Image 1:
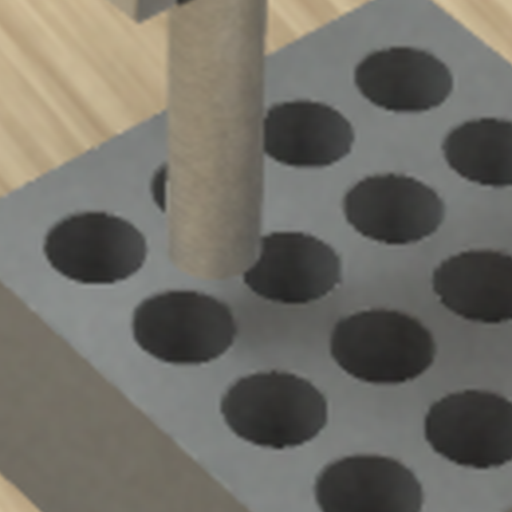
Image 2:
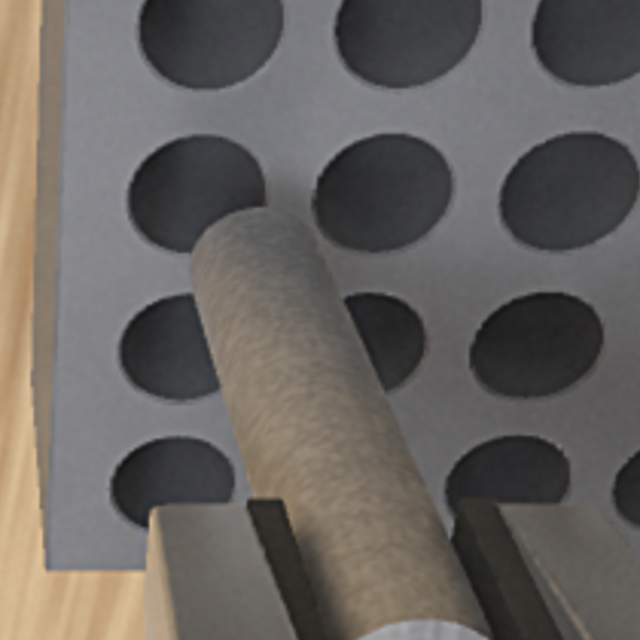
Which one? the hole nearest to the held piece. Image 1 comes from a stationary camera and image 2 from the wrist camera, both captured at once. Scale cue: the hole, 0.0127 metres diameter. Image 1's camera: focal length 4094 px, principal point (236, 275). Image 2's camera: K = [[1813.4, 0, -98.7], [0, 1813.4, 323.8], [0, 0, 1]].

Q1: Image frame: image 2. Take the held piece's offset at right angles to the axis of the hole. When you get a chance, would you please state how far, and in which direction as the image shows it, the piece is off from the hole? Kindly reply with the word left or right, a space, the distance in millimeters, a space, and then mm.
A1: right 3.4 mm
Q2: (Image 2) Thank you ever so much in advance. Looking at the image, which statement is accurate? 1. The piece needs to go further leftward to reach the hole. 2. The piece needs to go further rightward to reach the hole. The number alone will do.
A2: 1
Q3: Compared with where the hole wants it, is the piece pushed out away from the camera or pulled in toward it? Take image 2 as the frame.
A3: Pushed out
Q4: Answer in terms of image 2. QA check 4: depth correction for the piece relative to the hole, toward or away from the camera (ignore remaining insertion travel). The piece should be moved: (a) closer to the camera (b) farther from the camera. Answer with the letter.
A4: a
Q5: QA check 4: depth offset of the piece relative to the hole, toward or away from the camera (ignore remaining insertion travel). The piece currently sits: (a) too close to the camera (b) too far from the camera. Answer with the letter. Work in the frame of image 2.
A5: b
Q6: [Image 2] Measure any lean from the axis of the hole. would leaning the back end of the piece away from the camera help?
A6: yes
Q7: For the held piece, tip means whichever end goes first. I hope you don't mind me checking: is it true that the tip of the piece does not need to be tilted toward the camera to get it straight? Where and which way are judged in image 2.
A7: No
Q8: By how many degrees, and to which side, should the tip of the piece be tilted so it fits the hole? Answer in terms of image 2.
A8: 2.2° to the right
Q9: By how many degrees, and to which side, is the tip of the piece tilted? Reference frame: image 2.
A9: 2.2° to the left
